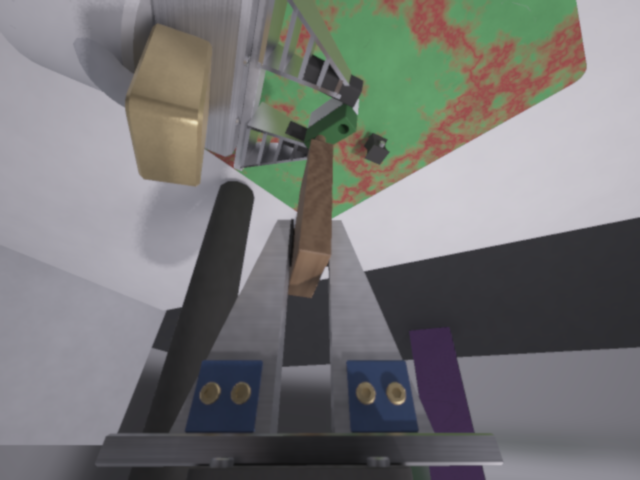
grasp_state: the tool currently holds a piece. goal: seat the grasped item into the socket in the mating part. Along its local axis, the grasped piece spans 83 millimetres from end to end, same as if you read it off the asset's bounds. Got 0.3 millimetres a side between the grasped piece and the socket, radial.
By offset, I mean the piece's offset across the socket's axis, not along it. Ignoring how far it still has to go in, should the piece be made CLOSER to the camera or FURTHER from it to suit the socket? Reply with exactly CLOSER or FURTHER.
CLOSER

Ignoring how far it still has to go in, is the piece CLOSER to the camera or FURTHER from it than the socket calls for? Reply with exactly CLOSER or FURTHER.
FURTHER

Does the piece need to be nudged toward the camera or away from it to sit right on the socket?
Toward it

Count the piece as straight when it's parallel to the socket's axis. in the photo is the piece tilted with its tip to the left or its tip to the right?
left

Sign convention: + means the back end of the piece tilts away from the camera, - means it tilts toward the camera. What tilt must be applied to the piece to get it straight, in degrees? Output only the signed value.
+6.6

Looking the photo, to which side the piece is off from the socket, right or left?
Left

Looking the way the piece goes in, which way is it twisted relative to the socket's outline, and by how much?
Counterclockwise, 38.1°

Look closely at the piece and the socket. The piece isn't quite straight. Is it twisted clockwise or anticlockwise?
anticlockwise

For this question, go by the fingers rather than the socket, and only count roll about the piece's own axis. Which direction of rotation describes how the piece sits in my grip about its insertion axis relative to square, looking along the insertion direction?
Clockwise

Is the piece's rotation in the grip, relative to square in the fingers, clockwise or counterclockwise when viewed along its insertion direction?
Clockwise
